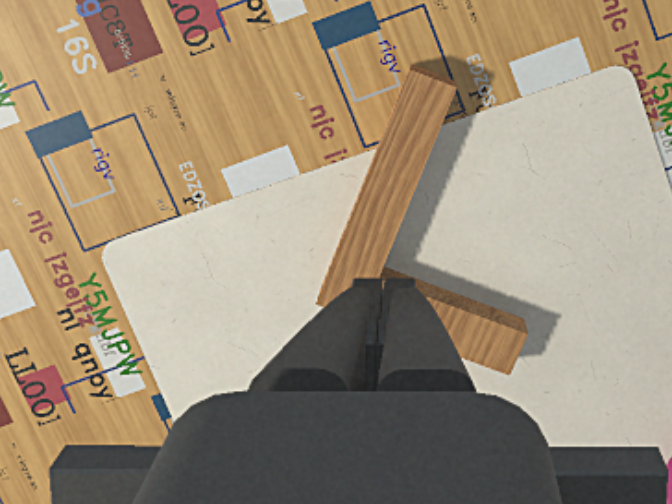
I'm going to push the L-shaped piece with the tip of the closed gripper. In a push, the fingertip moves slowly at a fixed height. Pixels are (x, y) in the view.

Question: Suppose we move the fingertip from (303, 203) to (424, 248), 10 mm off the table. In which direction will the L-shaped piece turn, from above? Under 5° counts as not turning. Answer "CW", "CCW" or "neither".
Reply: neither
